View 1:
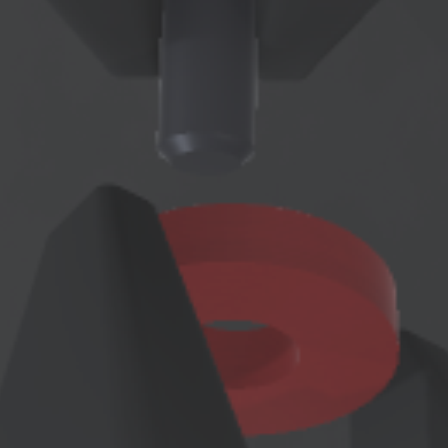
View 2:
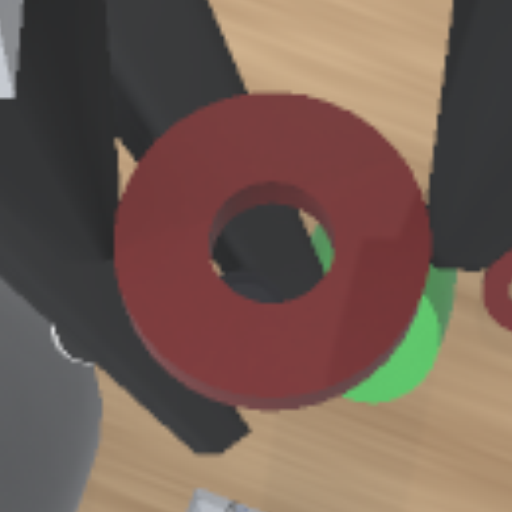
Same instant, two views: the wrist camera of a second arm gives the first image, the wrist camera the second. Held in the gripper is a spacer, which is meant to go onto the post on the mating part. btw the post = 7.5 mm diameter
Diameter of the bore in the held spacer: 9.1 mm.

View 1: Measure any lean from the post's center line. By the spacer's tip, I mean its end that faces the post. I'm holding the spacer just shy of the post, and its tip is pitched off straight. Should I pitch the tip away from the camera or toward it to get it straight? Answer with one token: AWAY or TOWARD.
TOWARD
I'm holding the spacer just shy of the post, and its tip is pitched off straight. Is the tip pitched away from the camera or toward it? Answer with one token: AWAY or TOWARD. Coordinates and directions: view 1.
AWAY
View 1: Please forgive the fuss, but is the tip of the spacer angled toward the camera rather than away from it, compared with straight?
No
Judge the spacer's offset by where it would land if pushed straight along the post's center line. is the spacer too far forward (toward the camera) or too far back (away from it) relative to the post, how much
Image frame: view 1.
too far forward, 3.1 mm
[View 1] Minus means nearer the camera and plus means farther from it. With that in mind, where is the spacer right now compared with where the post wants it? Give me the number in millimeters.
-3.1 mm
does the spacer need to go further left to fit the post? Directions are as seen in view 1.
yes
